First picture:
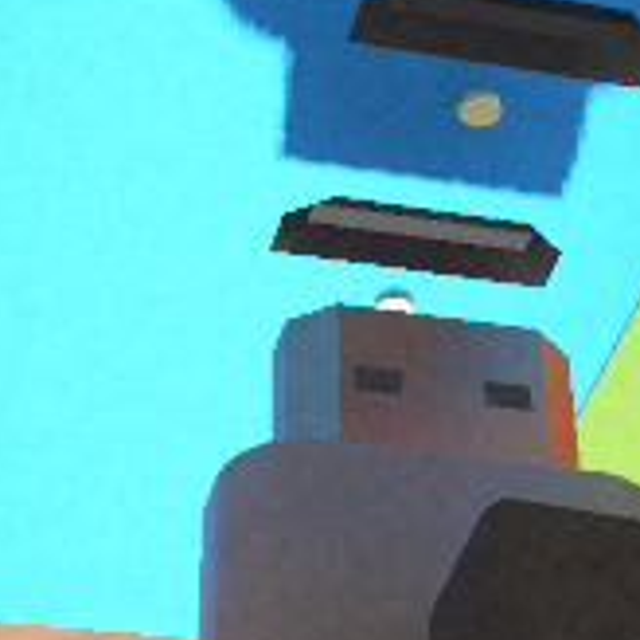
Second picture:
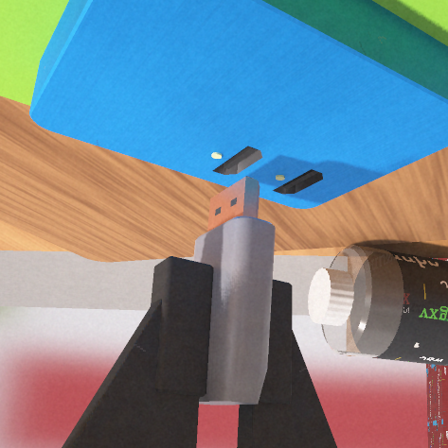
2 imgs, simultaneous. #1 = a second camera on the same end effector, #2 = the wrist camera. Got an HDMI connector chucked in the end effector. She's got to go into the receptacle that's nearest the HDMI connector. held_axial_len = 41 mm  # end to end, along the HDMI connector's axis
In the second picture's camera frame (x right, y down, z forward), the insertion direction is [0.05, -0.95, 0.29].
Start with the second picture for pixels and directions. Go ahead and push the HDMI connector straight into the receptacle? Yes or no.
Yes. It's lined up and straight, so guide it straight in.
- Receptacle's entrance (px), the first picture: (421, 240)
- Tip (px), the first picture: (426, 340)
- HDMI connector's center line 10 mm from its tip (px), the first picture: (435, 525)
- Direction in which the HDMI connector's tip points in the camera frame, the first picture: [-0.08, -0.68, 0.73]
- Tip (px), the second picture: (237, 189)
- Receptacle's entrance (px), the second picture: (239, 162)
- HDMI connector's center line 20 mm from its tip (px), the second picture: (229, 286)
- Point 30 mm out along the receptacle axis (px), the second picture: (227, 307)
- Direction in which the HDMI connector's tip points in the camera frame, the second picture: [0.05, -0.95, 0.30]
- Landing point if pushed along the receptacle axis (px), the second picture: (239, 162)
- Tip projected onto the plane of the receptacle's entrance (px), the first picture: (421, 240)
